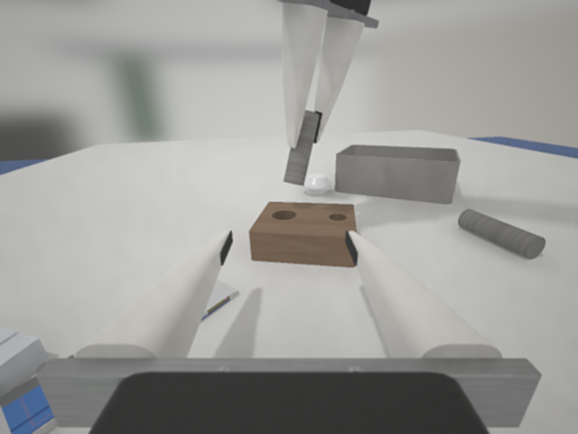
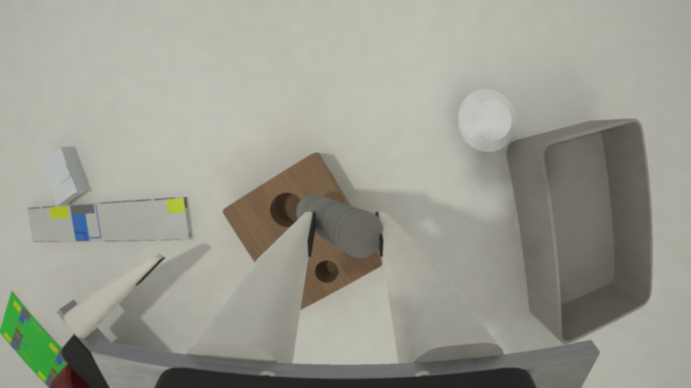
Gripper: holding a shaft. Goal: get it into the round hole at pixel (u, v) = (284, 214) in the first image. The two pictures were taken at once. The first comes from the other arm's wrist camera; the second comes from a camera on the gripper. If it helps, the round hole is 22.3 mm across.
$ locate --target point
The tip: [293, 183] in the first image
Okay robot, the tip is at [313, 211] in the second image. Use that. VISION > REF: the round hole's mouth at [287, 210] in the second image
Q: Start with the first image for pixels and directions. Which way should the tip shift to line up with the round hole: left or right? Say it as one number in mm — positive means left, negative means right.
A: 9
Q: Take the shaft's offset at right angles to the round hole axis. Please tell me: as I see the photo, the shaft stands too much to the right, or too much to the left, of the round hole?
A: Too much to the right
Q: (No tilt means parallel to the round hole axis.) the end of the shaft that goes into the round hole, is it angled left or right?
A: left
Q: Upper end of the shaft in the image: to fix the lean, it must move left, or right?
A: left
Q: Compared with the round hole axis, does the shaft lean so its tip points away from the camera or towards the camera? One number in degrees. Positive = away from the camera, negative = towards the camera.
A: -18
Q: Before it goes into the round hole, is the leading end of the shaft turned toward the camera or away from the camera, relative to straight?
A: toward
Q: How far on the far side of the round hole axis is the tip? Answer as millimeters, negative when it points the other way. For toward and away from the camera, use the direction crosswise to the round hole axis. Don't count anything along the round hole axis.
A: 16
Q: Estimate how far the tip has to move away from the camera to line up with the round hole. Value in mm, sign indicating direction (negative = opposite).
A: -16
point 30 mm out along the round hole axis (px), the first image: [283, 182]
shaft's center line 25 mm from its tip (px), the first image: [299, 156]
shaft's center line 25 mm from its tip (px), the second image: [328, 218]
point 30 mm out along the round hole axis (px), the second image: [278, 219]
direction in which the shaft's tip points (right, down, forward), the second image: [-0.39, -0.10, 0.92]
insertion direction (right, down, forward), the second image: [0.00, -0.14, 0.99]
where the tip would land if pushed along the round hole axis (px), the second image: [316, 204]
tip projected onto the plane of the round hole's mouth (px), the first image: [294, 208]
